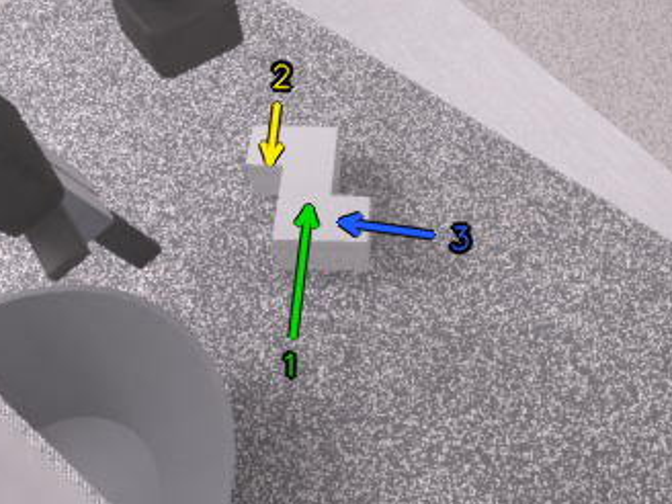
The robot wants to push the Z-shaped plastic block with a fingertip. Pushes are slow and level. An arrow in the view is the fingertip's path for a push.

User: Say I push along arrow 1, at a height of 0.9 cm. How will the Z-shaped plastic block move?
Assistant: It slides along with almost no turn.
